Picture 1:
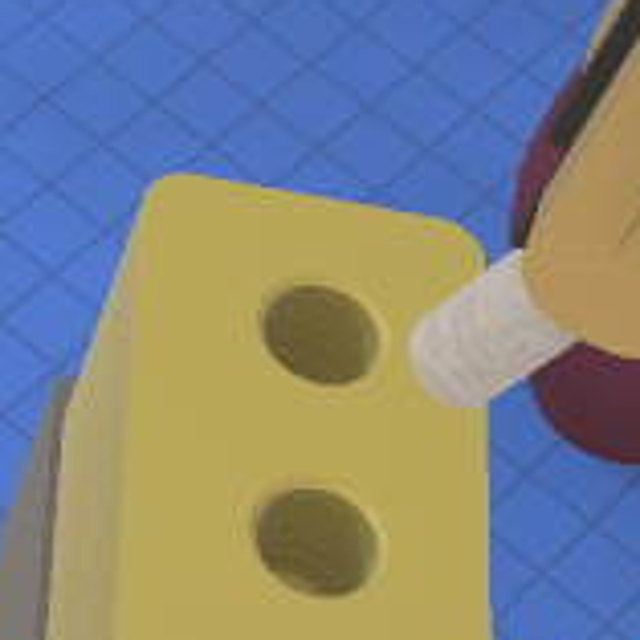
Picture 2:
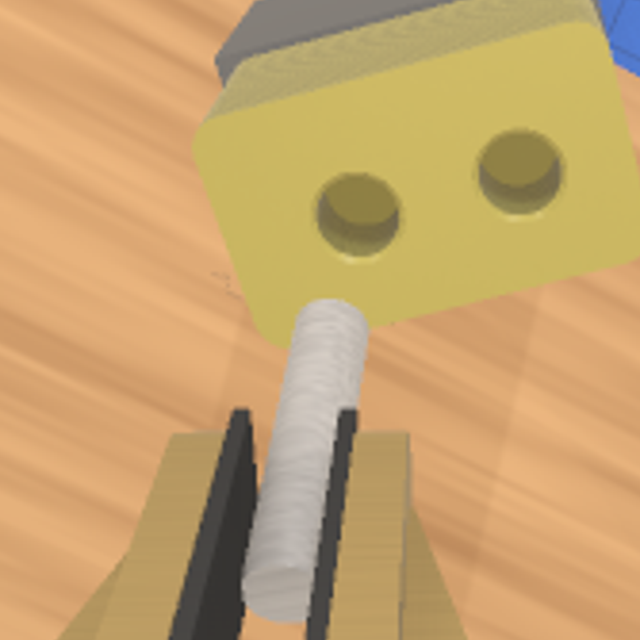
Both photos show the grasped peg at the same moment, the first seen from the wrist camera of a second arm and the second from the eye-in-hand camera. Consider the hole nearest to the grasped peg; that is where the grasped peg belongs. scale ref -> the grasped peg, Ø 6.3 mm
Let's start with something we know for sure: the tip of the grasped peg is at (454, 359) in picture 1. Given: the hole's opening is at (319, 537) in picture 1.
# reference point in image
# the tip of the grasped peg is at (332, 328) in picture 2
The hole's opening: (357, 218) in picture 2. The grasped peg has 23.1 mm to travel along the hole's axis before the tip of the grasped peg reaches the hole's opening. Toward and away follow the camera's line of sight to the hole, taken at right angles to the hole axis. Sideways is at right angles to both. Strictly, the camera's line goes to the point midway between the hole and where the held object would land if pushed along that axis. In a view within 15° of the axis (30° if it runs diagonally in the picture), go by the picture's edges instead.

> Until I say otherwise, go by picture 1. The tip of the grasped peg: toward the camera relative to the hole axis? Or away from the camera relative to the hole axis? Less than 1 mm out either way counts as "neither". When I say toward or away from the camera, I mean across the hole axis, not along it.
neither
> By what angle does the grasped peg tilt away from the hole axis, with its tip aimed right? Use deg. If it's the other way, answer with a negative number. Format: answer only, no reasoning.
-18
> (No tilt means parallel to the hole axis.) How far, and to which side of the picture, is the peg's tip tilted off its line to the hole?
18° to the left
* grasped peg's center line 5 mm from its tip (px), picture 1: (500, 327)
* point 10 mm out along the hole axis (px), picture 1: (360, 453)
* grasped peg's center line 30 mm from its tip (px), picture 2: (284, 589)
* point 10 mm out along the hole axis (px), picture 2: (350, 251)
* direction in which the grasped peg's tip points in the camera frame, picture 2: [0.01, -0.71, 0.71]
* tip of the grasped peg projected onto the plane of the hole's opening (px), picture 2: (351, 243)
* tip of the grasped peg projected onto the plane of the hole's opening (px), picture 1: (353, 561)
